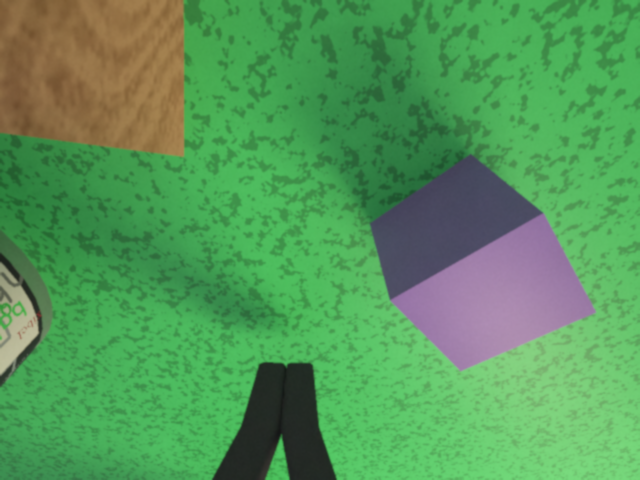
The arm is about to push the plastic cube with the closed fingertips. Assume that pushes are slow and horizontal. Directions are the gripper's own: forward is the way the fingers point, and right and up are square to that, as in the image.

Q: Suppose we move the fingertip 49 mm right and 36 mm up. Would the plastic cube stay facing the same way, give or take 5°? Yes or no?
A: No

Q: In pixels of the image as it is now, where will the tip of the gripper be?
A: (454, 294)

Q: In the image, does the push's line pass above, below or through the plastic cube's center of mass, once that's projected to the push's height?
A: Below it

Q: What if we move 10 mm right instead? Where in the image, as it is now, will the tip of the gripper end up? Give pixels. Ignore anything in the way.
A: (315, 371)
